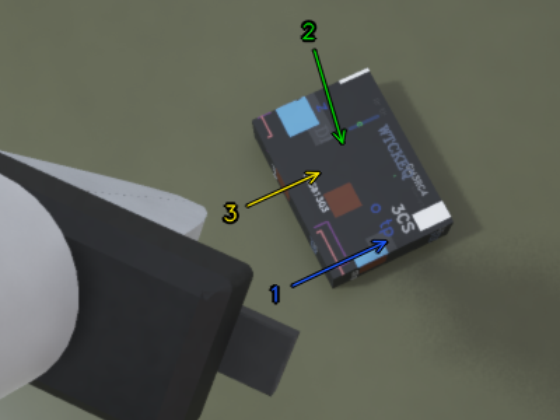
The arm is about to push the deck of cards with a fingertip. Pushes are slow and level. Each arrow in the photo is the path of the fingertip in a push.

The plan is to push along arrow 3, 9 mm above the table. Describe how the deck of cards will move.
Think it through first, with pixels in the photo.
The push goes from [247, 205] to [318, 173].
In the photo, it goes mostly right.
The center of mass is at [350, 177].
The push's line passes above the center of mass.
Pushing right, above the center of mass, turns it clockwise.
Answer: It slides, and turns clockwise by about 10° (seen from above).
